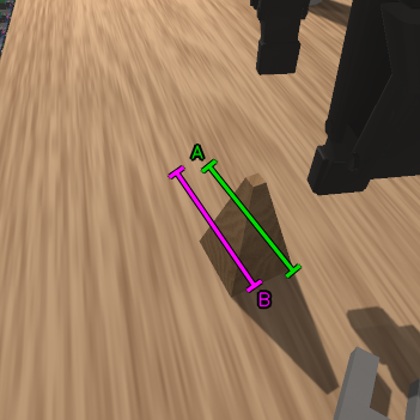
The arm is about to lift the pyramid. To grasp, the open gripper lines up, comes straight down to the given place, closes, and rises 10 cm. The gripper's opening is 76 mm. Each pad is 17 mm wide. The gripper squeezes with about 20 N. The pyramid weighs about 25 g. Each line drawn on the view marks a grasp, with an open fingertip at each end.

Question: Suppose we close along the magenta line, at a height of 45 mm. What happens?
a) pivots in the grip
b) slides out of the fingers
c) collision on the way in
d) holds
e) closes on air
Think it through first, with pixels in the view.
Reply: Open fingertips: [176, 172] and [254, 285]
Way in: clear.
Between the pads: nothing. They close 7 mm to the side of it.
Answer: e
